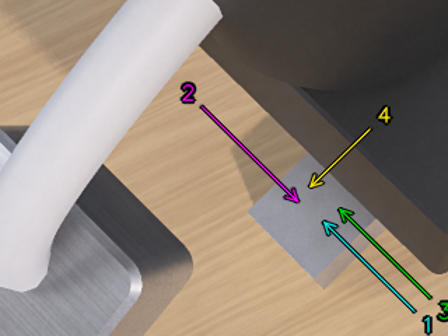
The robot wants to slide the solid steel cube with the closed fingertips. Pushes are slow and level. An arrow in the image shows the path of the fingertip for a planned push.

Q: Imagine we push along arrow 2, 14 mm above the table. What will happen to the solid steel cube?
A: It slides along with almost no turn.
